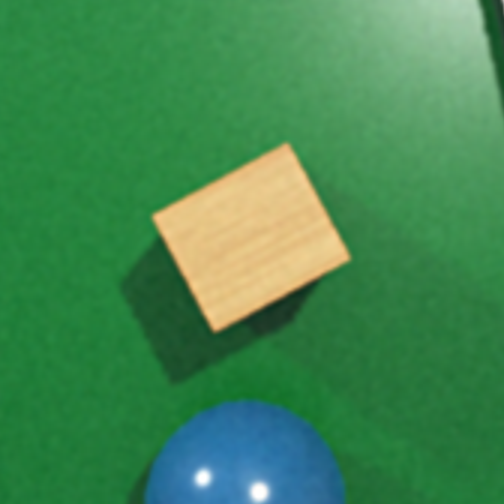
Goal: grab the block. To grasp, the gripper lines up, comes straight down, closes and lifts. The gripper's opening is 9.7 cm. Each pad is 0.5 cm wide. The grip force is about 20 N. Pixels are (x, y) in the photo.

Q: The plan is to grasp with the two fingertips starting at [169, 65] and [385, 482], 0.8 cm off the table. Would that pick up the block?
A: Yes
